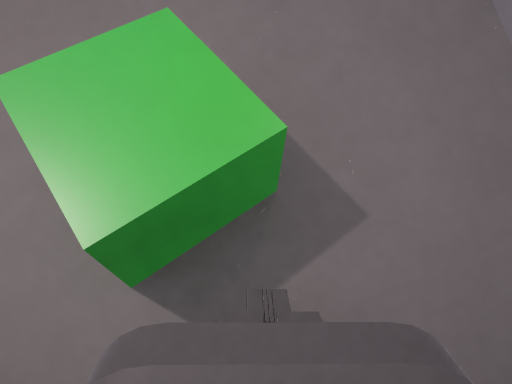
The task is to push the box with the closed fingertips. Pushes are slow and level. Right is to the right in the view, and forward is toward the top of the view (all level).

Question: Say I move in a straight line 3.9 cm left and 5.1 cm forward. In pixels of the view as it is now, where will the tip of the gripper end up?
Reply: (193, 203)

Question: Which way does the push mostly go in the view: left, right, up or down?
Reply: up

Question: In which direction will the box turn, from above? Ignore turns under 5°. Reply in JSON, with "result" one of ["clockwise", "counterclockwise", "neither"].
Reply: {"result": "neither"}
